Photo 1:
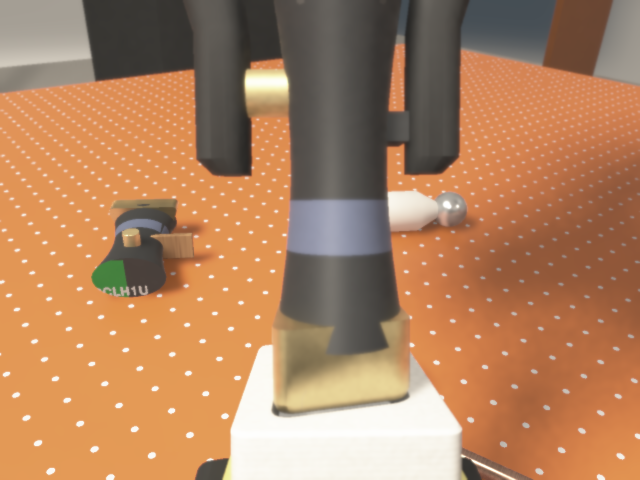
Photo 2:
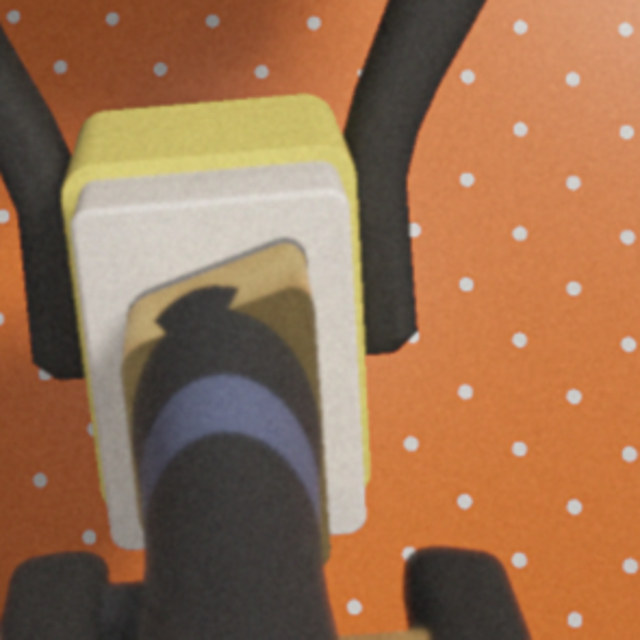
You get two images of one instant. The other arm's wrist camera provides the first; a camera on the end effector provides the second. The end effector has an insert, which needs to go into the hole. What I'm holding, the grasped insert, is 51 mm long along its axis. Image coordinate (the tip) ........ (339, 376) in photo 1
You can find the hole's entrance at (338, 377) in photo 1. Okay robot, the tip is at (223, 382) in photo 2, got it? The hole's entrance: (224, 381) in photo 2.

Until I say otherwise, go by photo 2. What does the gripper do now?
It's lined up and straight, so slide it straight in.
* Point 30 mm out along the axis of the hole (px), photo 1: (337, 152)
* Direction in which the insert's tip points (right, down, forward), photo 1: [0.01, 1.00, 0.07]
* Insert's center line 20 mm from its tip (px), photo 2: (231, 519)
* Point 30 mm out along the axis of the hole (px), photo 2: (237, 611)
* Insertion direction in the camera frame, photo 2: [0.00, -0.31, 0.95]
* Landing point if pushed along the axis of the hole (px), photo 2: (223, 381)
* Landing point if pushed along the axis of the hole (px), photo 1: (339, 377)
